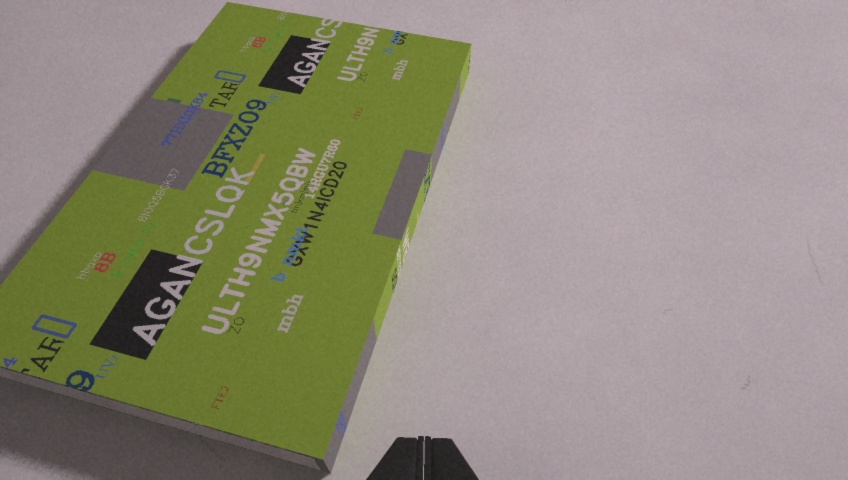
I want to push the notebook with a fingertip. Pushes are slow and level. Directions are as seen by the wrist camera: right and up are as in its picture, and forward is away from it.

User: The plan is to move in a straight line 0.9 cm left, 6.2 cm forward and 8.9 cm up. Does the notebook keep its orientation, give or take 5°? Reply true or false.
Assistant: false

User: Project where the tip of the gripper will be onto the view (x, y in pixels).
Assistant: [395, 102]
